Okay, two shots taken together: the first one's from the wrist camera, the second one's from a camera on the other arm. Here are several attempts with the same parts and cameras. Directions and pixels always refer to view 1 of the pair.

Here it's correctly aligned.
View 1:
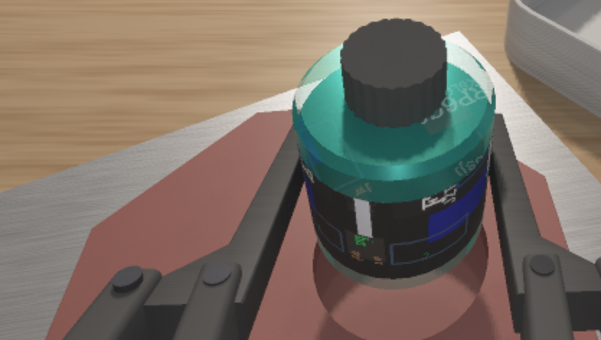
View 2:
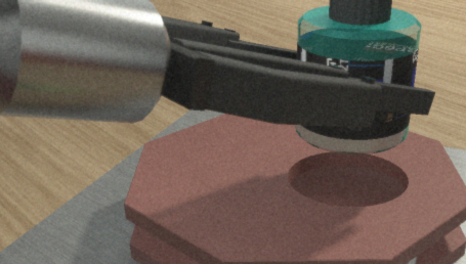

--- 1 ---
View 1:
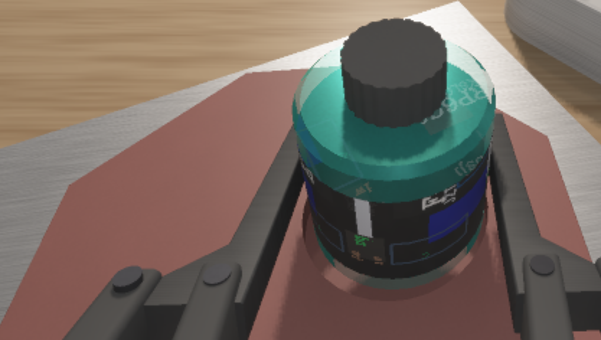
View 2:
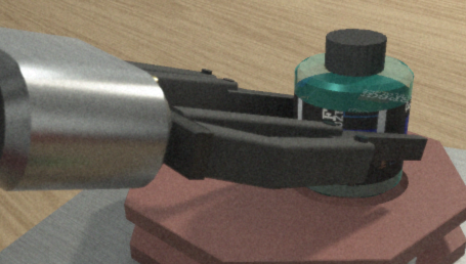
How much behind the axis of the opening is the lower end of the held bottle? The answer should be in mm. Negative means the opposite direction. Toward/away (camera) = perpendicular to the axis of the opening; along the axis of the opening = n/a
-2.3

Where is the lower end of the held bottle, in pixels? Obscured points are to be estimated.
[400, 208]

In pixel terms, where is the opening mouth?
[397, 206]

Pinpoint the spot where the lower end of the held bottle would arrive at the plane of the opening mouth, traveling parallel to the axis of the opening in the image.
[400, 213]

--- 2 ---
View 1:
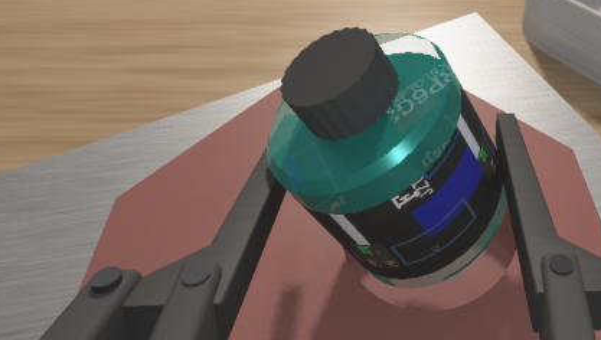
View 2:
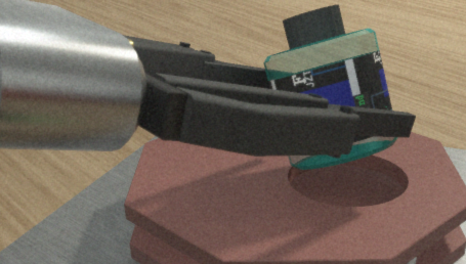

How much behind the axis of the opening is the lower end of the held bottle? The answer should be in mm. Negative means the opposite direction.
-2.9

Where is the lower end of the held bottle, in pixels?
[431, 204]

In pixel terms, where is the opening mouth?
[431, 219]

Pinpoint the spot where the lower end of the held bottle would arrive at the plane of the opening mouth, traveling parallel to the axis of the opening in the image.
[431, 228]

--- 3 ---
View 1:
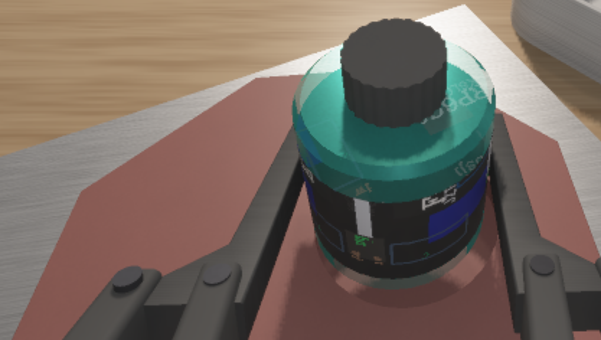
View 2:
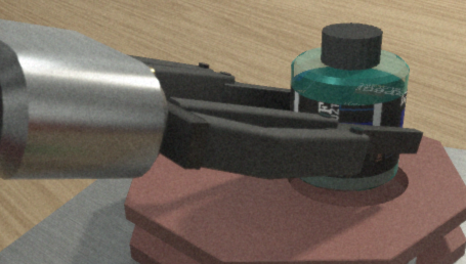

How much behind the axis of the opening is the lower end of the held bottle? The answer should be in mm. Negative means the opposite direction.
-1.0

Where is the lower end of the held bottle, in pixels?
[400, 208]

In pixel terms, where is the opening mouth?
[408, 212]

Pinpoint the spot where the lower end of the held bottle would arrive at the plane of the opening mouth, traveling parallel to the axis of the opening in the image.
[400, 216]

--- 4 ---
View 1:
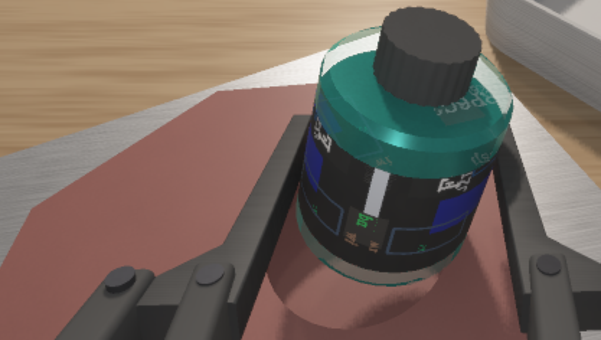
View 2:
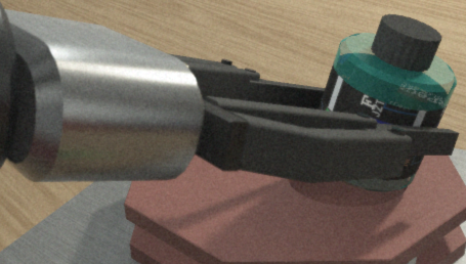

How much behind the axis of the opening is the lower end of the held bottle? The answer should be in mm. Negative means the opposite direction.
-1.8

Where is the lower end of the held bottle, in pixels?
[383, 211]

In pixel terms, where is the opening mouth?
[361, 230]

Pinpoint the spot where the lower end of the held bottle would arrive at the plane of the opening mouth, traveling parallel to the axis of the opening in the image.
[385, 231]

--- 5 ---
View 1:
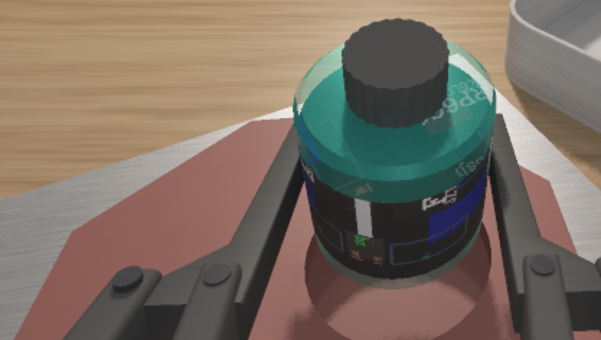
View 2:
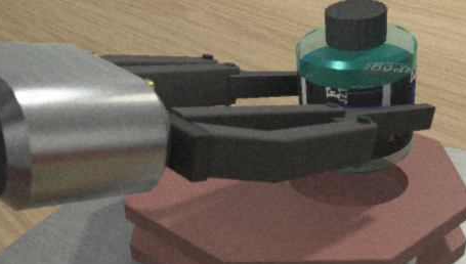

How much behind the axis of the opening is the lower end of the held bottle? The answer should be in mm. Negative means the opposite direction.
4.3

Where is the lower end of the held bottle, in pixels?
[399, 208]

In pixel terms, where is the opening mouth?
[400, 251]

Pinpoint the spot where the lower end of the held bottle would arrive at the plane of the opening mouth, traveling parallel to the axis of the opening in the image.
[400, 238]
